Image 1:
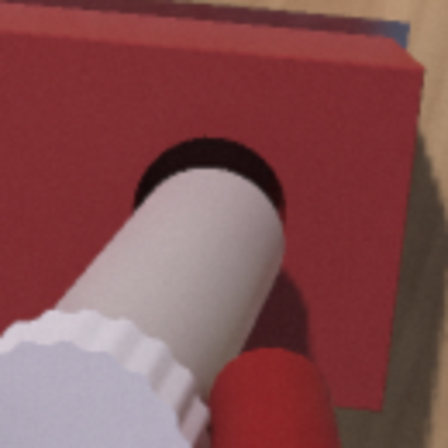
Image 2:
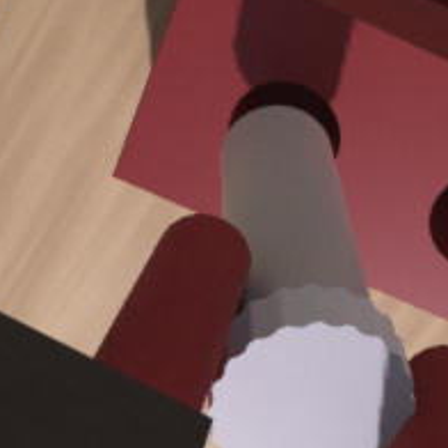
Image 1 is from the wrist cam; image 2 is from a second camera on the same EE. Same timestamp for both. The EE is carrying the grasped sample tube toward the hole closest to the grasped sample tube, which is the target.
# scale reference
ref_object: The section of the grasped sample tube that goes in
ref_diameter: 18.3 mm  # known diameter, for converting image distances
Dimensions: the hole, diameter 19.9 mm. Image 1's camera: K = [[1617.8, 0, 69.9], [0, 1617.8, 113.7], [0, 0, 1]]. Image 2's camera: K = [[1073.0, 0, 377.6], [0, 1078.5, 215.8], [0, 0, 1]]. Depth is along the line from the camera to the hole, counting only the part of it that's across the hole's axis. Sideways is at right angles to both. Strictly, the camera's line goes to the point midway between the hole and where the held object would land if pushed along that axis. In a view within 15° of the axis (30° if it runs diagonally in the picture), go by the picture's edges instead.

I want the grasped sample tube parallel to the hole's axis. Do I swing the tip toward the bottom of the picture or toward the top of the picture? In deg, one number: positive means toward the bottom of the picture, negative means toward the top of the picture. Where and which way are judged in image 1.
3

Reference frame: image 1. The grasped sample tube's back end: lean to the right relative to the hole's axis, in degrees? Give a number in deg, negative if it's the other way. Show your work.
Tip at [211, 238]
50 mm back along its center line: [113, 388]
If it were straight, that would be at [227, 371]
The difference has a component of 113.9 px to the left
At about 10.72 px/mm, that's 113.9 / 10.72 = 10.6 mm
Its back end leans asin(10.6 / 50) = 12° that way, so its tip points to the right
Final answer: -12
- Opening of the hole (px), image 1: [209, 212]
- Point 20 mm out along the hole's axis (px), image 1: [214, 251]
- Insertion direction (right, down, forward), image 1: [0.05, -0.17, 0.98]
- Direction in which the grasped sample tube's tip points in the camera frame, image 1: [0.27, -0.21, 0.94]
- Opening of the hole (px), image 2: [284, 135]
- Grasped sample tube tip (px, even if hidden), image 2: [276, 155]
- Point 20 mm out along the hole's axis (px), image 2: [265, 182]
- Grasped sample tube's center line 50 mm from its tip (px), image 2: [300, 320]
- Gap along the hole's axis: 10.8 mm
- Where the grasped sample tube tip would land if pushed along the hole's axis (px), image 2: [286, 131]
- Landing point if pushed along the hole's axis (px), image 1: [208, 218]

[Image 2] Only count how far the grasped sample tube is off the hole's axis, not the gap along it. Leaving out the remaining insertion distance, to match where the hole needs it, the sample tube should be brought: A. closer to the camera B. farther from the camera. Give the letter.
B

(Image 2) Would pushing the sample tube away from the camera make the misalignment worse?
No
